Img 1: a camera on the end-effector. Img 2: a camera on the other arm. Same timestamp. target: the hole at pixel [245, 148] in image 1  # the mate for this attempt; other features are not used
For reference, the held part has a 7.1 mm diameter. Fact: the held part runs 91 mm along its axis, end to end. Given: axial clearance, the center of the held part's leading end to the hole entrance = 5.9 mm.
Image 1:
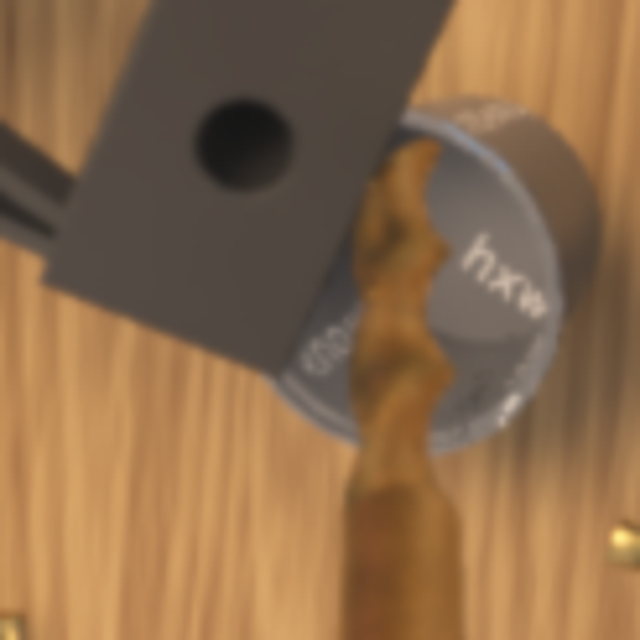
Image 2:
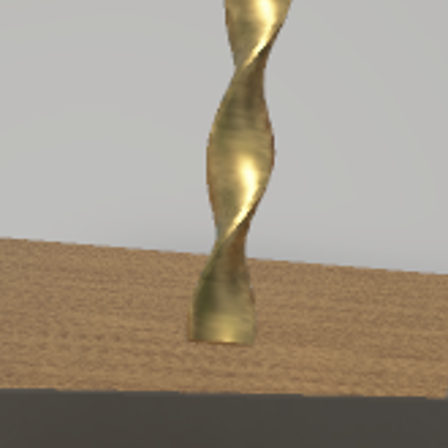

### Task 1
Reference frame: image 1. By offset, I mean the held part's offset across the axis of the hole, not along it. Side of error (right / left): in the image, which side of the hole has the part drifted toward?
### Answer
Right
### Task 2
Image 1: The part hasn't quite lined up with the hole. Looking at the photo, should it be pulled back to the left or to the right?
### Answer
It should be pulled back to the left.
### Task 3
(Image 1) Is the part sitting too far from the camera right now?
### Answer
No
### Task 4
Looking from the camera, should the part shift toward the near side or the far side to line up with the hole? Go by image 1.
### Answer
Far side
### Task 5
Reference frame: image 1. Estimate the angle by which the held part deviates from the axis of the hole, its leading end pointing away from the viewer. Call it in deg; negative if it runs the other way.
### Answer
-6
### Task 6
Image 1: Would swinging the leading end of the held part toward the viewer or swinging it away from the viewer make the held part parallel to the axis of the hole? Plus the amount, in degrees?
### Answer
away, 6°
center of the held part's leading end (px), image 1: (403, 171)
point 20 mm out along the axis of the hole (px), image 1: (230, 235)
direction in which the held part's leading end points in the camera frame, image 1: [0.00, -0.49, 0.87]
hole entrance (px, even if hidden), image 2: (282, 398)
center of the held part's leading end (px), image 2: (219, 343)
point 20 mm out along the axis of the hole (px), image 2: (283, 186)
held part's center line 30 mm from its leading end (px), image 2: (251, 60)
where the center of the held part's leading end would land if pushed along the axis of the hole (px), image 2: (218, 401)
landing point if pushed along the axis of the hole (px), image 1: (403, 147)
